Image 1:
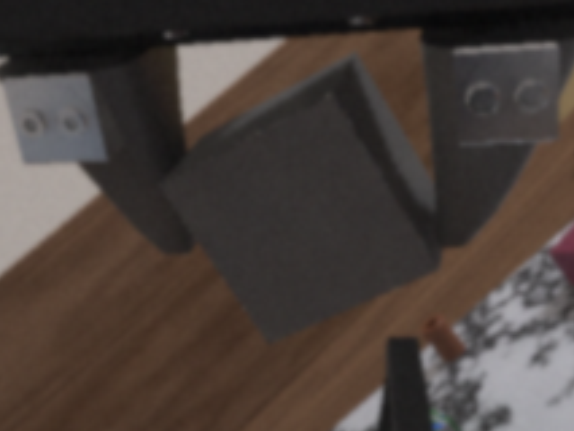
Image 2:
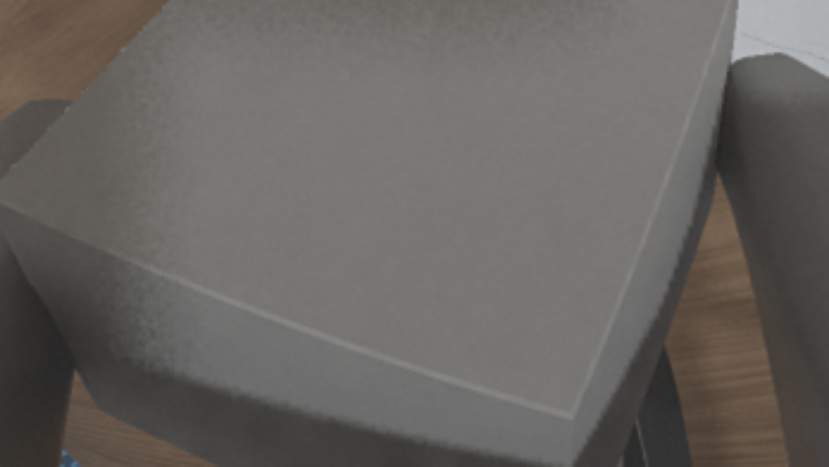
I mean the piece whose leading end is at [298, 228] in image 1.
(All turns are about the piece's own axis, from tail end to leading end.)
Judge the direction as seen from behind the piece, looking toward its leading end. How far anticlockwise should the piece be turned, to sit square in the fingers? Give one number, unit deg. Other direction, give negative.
24.9
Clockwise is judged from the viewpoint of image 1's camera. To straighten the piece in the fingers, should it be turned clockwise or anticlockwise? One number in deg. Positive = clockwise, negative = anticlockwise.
24.9
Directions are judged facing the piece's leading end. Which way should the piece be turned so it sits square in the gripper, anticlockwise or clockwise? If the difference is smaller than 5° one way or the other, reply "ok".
clockwise
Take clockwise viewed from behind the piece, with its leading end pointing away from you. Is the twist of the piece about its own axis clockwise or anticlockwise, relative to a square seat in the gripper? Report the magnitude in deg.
clockwise, 24.9°
